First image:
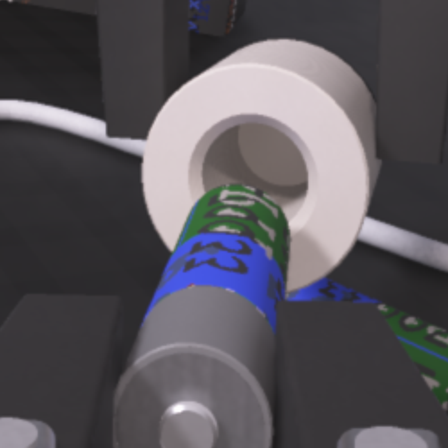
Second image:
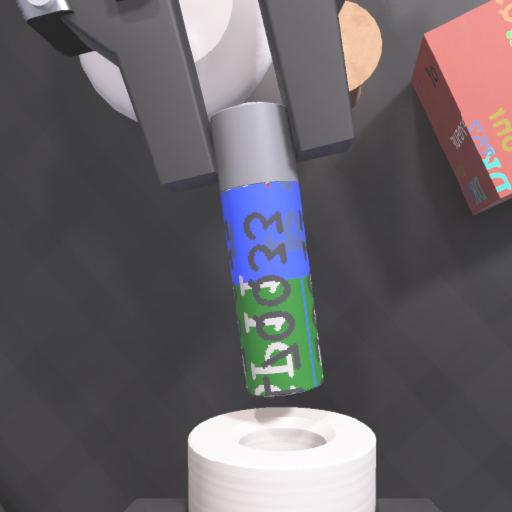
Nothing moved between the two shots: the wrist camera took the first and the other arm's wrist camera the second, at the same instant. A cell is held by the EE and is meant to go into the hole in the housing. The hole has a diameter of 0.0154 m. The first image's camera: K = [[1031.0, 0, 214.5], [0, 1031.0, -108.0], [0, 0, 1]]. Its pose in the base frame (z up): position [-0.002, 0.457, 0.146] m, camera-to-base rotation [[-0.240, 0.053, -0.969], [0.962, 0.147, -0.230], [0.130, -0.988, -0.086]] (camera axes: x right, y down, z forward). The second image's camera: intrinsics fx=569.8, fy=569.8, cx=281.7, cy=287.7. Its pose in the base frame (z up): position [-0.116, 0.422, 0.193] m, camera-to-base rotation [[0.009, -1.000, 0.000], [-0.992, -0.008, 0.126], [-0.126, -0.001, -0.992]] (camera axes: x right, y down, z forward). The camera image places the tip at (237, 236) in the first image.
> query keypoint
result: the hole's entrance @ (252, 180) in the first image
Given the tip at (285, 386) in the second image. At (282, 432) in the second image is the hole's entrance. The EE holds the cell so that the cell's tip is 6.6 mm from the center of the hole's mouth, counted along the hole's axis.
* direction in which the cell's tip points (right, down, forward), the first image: [0.10, 0.00, 0.99]
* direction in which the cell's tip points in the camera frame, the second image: [0.13, 0.99, 0.06]
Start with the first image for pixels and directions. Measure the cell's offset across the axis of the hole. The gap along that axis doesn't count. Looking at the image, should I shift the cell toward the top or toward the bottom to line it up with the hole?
Shift it toward the top of the image.
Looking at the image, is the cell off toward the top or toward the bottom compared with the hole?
It's off toward the bottom of the image.
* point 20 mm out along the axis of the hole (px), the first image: (220, 222)
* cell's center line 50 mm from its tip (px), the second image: (249, 113)
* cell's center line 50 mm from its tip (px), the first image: (189, 428)
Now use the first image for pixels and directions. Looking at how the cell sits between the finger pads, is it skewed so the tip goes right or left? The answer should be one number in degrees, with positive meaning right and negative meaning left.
6
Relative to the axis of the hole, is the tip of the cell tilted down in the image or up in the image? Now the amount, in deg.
up, 1°
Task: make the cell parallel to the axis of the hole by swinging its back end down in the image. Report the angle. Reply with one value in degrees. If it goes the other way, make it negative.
-1
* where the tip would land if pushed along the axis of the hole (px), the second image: (285, 422)
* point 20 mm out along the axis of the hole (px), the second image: (282, 318)
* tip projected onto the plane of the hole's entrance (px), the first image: (247, 221)
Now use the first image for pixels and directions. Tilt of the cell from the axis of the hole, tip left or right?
left
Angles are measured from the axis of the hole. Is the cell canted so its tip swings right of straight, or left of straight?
Left
